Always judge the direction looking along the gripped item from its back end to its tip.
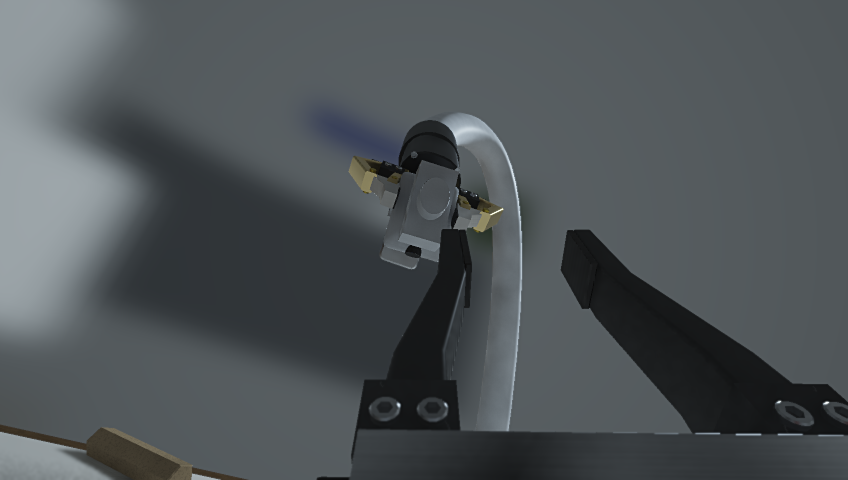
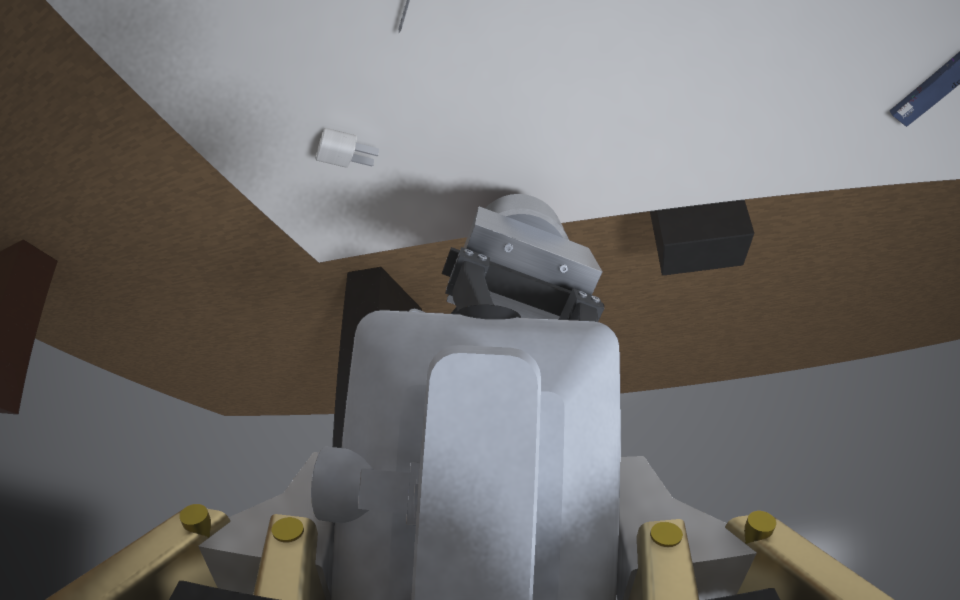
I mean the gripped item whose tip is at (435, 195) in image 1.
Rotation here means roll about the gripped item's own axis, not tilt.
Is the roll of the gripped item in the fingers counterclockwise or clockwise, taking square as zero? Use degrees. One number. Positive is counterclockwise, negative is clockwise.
-3

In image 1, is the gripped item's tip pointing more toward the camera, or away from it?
toward

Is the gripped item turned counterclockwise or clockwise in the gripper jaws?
clockwise
